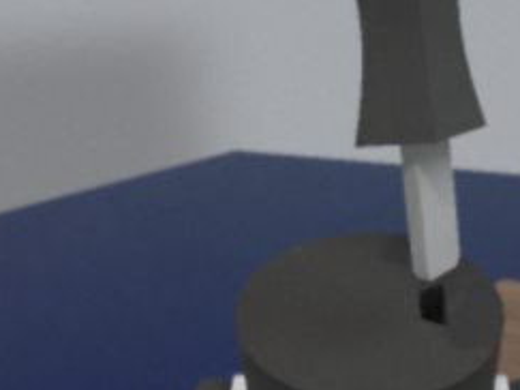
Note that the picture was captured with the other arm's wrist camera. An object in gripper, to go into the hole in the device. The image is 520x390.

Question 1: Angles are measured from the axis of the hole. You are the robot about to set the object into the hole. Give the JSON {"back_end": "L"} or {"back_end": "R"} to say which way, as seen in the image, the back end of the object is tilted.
{"back_end": "L"}
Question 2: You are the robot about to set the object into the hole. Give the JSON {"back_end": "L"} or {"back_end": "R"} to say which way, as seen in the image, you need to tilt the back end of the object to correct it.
{"back_end": "R"}
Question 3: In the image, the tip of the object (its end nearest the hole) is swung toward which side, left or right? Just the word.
right
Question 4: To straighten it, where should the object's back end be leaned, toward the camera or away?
It should be leaned toward the camera.
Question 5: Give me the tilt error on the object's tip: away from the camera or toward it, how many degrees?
Toward the camera, 20.7°
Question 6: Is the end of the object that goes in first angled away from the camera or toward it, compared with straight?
toward
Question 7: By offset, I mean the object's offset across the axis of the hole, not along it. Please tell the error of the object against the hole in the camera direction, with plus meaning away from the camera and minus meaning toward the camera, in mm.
-2.9 mm
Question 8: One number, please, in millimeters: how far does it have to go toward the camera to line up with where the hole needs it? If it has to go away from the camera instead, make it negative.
-2.9 mm
